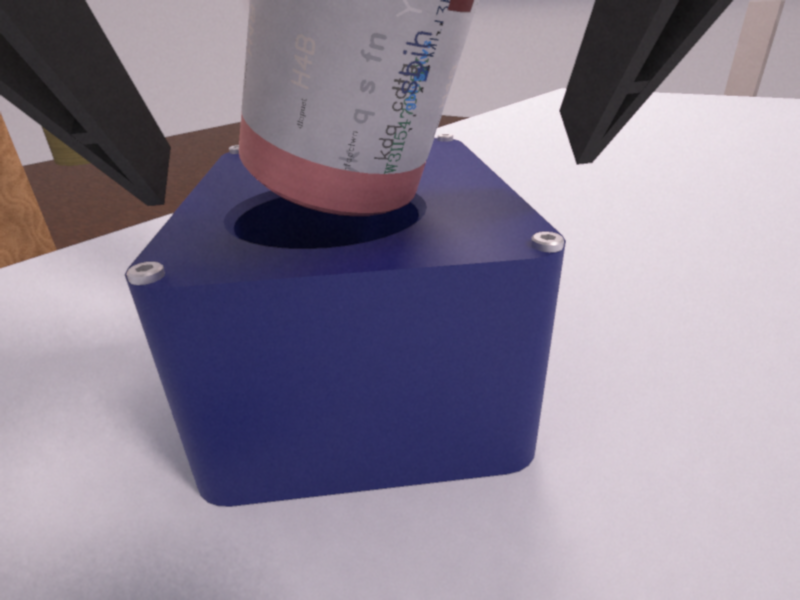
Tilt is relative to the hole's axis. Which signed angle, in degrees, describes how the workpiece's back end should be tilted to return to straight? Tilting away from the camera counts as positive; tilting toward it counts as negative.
+11.8°
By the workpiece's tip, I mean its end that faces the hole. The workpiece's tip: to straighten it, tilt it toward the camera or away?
Toward, by 11.8°.
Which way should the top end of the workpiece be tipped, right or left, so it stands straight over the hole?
It should be tipped left.
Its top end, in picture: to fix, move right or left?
left
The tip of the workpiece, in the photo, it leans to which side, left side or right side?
left
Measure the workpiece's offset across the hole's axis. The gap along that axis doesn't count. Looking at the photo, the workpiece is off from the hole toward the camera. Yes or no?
No
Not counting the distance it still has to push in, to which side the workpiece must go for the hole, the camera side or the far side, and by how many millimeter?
To the camera side, 2 mm.
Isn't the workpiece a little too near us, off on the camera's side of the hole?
No
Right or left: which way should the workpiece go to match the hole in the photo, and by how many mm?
Left, 2 mm
